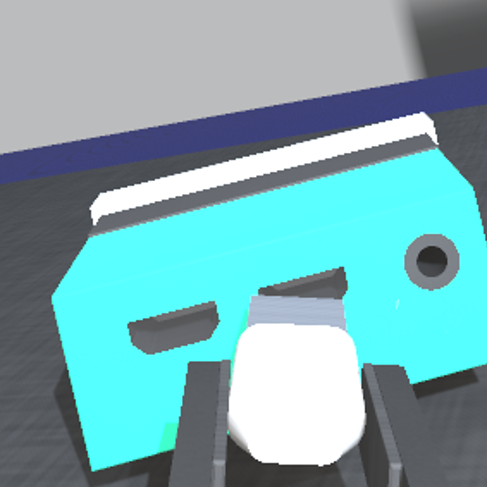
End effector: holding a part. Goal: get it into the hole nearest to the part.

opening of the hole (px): x=304, y=295
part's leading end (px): x=295, y=315
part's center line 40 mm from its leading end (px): x=296, y=419
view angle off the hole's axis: 21°
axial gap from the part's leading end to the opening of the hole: 8.2 mm
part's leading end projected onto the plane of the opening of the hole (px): x=294, y=299

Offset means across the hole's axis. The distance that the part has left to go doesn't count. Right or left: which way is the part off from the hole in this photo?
It's off to the left.

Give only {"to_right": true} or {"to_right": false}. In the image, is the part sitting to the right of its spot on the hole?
{"to_right": false}

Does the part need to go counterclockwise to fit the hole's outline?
Yes

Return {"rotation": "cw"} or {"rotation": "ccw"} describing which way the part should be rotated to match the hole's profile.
{"rotation": "ccw"}

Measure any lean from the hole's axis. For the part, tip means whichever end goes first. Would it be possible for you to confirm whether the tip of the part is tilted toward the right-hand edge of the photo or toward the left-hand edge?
It is tilted toward the right-hand edge.

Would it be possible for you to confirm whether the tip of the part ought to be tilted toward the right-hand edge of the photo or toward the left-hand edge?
It ought to be tilted toward the left-hand edge.

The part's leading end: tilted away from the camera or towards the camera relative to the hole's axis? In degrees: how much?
0°
